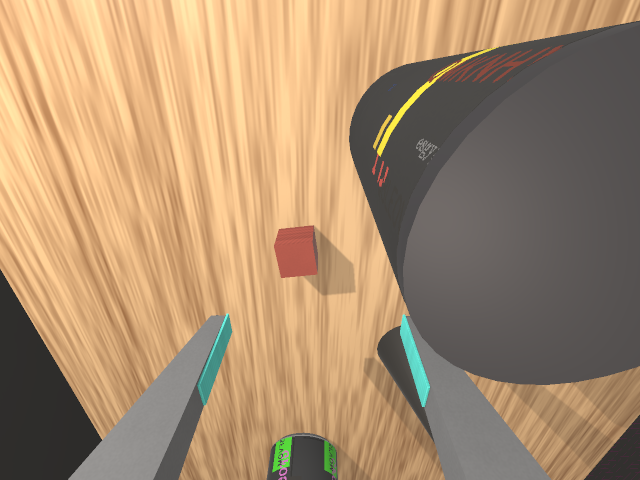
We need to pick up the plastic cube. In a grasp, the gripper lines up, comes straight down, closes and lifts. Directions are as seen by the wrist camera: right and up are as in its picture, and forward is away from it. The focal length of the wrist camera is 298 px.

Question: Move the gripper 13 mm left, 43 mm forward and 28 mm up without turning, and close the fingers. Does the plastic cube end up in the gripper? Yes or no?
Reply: Yes

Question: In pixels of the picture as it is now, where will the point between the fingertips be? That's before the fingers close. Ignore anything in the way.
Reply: [294, 254]

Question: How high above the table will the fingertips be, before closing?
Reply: 14 mm
